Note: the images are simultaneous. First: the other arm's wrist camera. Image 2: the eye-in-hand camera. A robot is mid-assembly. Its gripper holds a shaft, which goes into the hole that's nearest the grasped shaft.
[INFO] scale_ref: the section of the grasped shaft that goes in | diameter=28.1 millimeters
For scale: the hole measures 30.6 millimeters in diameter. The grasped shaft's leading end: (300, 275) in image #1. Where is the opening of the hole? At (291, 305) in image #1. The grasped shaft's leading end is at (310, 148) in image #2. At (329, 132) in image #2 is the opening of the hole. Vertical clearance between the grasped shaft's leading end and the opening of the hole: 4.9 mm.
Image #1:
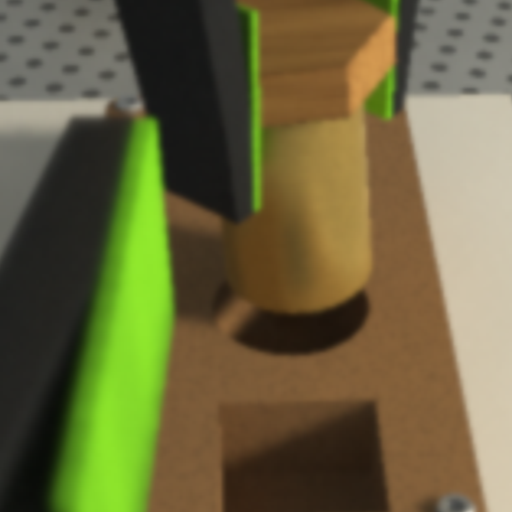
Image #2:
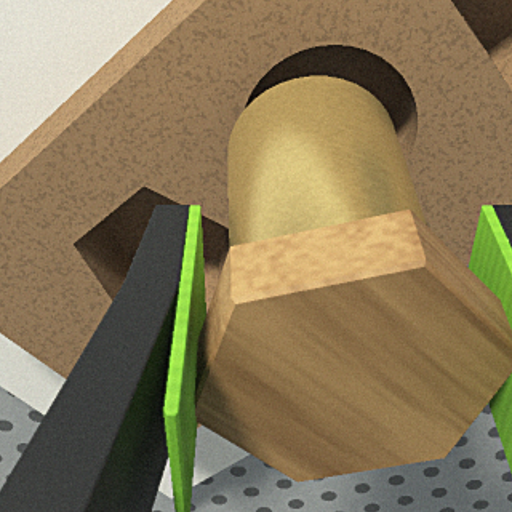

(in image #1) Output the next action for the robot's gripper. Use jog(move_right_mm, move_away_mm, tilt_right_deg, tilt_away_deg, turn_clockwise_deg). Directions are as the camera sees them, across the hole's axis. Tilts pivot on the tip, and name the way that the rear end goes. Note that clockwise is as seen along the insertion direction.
jog(-1.7, -3.1, 5, -1, 0)
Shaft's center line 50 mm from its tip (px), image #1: (278, 43)
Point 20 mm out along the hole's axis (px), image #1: (291, 220)
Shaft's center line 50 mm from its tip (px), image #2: (348, 370)
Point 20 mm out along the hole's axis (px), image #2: (339, 191)
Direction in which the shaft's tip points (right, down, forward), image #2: [-0.04, -0.68, 0.73]
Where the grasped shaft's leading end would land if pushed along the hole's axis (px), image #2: (309, 135)
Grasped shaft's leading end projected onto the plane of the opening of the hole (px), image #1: (299, 295)
